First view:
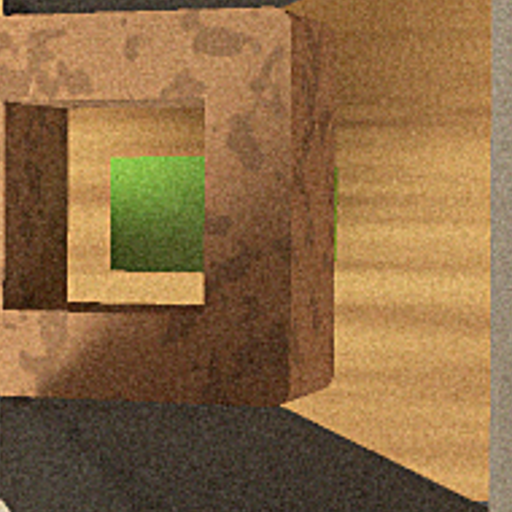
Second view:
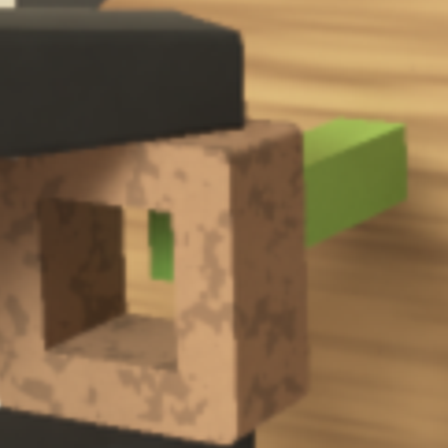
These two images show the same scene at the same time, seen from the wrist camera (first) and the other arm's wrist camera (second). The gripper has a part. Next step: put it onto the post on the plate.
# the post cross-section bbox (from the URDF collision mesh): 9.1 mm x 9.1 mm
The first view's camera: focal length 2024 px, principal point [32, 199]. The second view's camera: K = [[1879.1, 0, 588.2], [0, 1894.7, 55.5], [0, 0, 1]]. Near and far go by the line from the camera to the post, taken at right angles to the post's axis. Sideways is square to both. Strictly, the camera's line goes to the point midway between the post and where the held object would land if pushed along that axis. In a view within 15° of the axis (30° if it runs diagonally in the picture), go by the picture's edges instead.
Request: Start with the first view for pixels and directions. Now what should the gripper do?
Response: It's lined up and straight, so guide it straight on.
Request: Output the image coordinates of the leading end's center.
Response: [159, 205]
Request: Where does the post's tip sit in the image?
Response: [164, 214]
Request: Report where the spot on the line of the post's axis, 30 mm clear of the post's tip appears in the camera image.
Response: [21, 215]
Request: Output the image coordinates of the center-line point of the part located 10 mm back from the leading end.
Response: [117, 206]
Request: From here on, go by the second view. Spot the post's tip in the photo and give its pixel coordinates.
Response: [185, 240]
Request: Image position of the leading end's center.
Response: [187, 248]
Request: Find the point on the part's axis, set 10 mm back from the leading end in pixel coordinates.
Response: [128, 274]
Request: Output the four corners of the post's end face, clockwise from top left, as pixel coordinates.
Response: [146, 192], [222, 201], [225, 289], [150, 278]
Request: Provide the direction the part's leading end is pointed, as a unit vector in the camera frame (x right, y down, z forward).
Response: [0.38, -0.16, 0.91]
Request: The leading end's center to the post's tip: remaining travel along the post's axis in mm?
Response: 0.2 mm
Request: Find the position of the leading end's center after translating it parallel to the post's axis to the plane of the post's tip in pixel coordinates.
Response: [189, 247]
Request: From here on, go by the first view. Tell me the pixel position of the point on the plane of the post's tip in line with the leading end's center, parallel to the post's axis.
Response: [160, 205]
